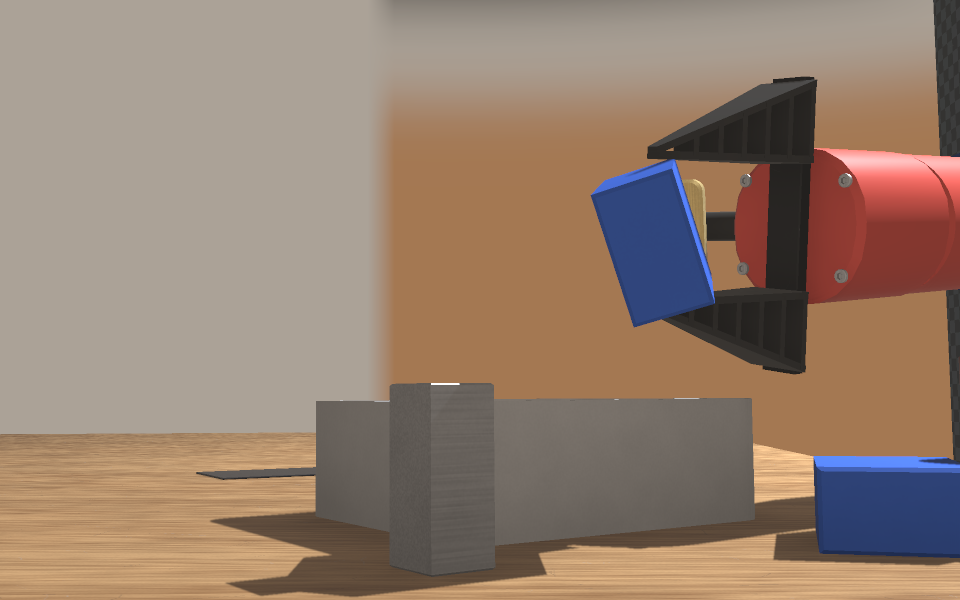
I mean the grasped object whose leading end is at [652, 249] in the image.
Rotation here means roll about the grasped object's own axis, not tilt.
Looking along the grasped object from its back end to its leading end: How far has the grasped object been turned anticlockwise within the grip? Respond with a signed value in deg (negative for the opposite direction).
-18.8
